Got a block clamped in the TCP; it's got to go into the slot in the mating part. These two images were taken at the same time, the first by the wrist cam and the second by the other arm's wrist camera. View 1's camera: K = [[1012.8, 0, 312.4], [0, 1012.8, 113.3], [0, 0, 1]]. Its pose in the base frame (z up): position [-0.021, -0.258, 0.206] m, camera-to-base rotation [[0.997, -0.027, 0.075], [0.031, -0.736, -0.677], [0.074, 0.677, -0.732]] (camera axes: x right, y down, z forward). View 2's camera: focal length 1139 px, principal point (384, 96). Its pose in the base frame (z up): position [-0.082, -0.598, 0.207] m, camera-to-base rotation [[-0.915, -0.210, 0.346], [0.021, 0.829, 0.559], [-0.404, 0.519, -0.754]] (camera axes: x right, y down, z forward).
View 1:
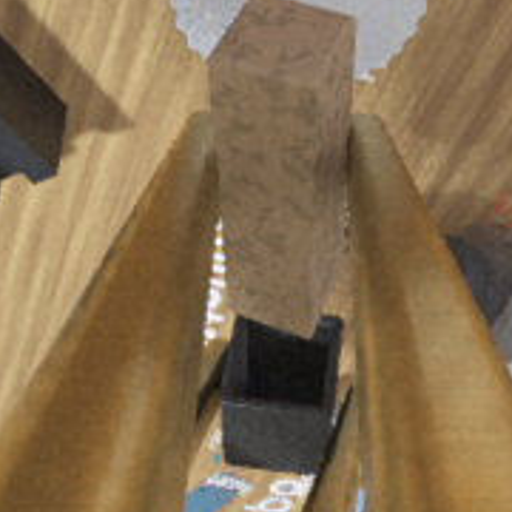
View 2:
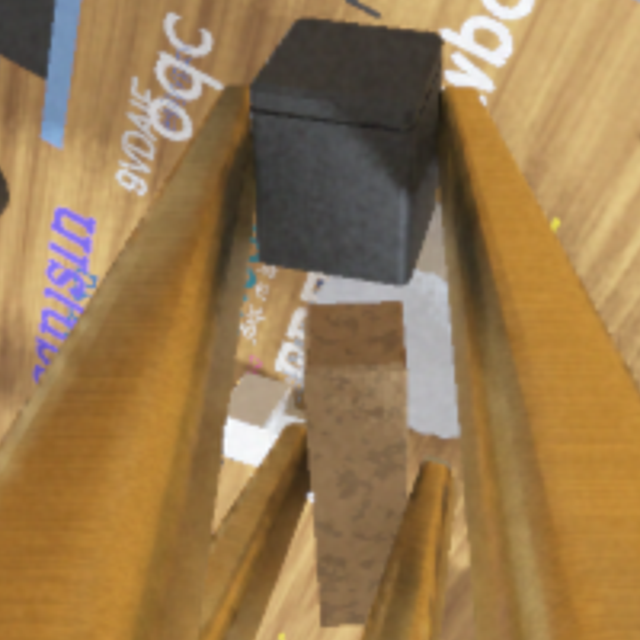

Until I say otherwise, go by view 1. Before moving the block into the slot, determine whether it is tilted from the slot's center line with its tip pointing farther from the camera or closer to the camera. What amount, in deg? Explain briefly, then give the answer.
If it were straight, the block would be seen about 32° from end-on
It's seen about 34° from end-on
Its tail end leans 34 - 32 = 2° farther from the camera, so its tip points closer to the camera
Answer: Closer, 2 degrees

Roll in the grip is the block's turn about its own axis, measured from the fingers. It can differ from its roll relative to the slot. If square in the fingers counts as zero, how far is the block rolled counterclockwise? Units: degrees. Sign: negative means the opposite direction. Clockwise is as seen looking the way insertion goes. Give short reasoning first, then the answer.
Across its tip, its midline runs from (249, 279) to (322, 304)
Square in the fingers, that would run from (246, 291) to (325, 292)
So it's rolled about 22° clockwise
Answer: -22

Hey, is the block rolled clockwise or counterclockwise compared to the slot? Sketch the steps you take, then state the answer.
Across its tip, its midline runs from (249, 279) to (322, 304)
Matched to the slot, that would run from (246, 287) to (325, 296)
So it's rolled about 15° clockwise
Answer: Clockwise

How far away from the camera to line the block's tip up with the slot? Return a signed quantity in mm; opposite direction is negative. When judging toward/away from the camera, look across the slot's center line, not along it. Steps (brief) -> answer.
View 1: tip at (286, 292), slot at (283, 357)
View 2: tip at (354, 332), slot at (350, 231)
Let g be the gap along the axis, d the offset away from view 1's camera, and s the offset to the right in view 1
s ≈ 0.1 mm
In view 1 it looks 14.2 mm out along the axis: 0.48 g + 0.88 d = 14.2
In view 2 it looks 19.3 mm out along the axis: 0.81 g - 0.55 d - 0.21 s = 19.3
Solving: g = 25.4 mm, d = 2.3 mm
Answer: -2.3

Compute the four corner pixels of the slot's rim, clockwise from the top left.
(246, 314), (331, 324), (322, 404), (232, 392)

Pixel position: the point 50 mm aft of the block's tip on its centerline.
(284, 139)

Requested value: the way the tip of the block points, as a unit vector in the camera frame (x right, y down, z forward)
[-0.01, 0.69, 0.72]

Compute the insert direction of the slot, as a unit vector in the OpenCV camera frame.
[-0.04, 0.67, 0.74]

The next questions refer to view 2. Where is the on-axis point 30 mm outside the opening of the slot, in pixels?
(350, 358)

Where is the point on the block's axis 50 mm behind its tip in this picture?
(361, 510)

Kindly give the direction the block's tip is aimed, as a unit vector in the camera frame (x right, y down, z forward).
[-0.02, -0.86, -0.51]

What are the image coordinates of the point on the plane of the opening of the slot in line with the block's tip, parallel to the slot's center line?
(354, 224)

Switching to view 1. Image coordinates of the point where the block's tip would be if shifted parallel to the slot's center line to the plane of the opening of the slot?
(284, 349)

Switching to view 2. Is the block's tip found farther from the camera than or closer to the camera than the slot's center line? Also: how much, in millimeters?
Farther, 2.0 mm

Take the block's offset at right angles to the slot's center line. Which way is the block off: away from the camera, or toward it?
away
